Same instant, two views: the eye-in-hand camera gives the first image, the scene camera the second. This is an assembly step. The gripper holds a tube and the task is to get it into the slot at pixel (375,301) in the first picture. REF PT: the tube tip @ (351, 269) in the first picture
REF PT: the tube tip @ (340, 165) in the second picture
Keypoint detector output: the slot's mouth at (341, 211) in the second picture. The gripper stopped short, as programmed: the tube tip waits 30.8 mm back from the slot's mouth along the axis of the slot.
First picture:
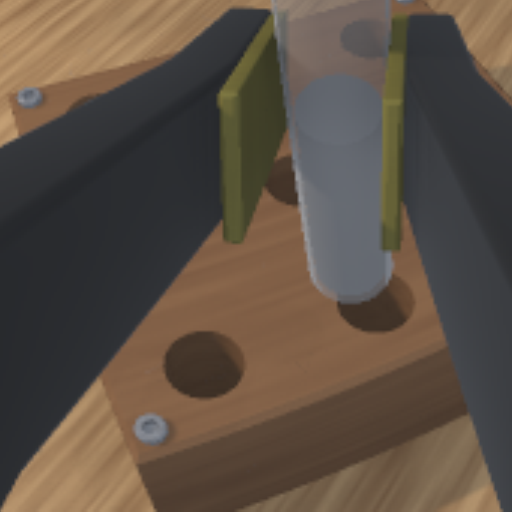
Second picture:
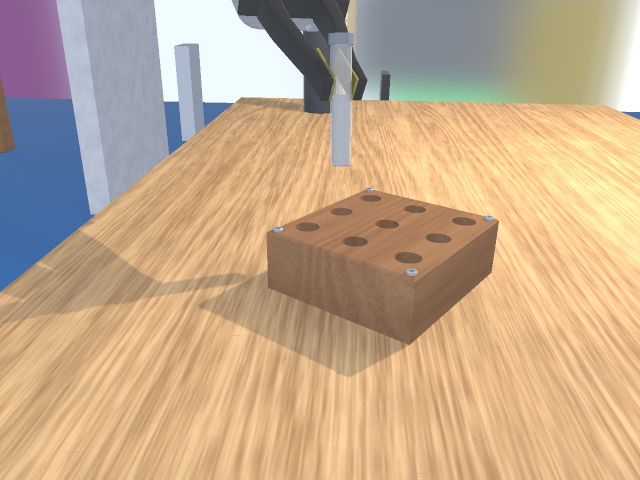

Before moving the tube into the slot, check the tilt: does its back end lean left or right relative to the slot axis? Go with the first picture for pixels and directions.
left
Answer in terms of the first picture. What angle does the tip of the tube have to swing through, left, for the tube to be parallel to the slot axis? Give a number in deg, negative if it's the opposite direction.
+2
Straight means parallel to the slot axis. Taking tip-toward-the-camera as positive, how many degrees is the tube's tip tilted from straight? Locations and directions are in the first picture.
-8 degrees
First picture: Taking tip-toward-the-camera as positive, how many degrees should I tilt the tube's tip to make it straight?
8 degrees
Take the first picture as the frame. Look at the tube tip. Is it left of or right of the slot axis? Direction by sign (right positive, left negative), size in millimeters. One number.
-5.1
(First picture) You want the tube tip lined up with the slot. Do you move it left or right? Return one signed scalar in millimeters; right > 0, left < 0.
+5.1
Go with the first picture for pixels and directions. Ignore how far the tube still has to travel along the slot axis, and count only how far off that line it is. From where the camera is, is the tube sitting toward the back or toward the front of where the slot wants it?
front
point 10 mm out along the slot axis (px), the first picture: (377, 275)
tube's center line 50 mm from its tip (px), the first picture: (338, 110)
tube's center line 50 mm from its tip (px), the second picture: (341, 95)
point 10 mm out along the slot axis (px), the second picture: (341, 198)
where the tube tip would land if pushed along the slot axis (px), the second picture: (339, 205)
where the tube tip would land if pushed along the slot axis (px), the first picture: (349, 352)
